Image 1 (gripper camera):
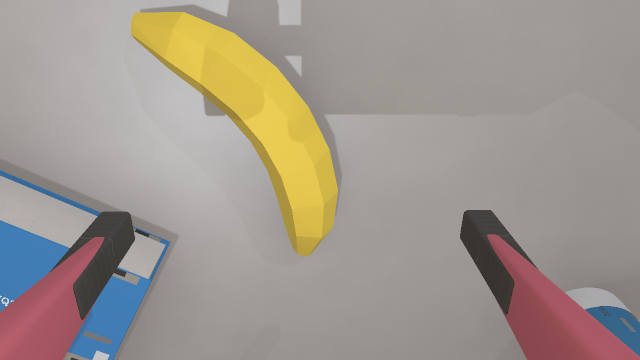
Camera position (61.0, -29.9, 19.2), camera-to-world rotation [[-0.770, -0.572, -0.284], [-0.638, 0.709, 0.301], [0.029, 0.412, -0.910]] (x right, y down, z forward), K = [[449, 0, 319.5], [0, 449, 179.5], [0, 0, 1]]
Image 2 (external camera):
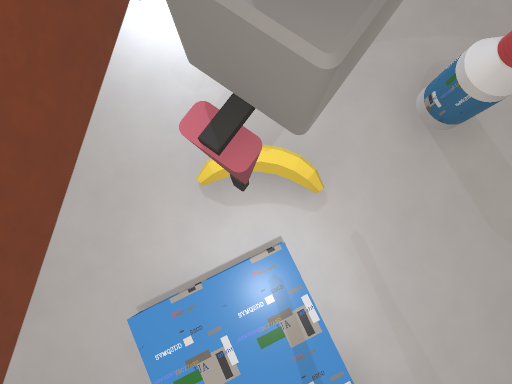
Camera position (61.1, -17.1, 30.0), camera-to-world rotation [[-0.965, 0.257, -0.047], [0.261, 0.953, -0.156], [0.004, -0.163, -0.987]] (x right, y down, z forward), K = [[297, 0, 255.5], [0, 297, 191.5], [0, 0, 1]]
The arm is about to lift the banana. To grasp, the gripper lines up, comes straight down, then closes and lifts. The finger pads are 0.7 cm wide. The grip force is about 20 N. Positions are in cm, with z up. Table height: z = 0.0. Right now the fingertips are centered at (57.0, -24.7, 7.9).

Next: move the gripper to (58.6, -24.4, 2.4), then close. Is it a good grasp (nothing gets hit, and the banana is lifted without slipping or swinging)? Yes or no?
No

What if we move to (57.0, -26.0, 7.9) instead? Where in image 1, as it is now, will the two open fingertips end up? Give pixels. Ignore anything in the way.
(157, 194) and (494, 193)

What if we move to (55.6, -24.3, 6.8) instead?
(179, 240) and (471, 238)
